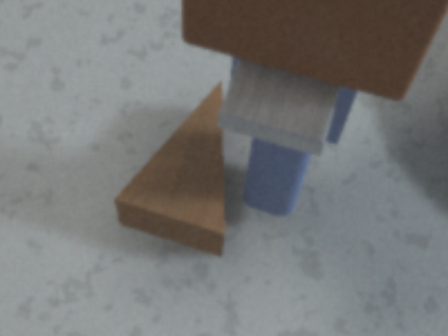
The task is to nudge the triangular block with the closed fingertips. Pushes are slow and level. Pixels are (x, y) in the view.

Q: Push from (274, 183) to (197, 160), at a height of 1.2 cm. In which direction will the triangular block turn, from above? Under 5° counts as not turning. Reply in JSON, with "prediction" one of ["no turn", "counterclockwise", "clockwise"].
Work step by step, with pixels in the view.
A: In the view, it goes mostly left.
The center of mass is at (187, 182).
The push's line passes above the center of mass.
Pushing left, above the center of mass, turns it counterclockwise.
Answer: {"prediction": "counterclockwise"}
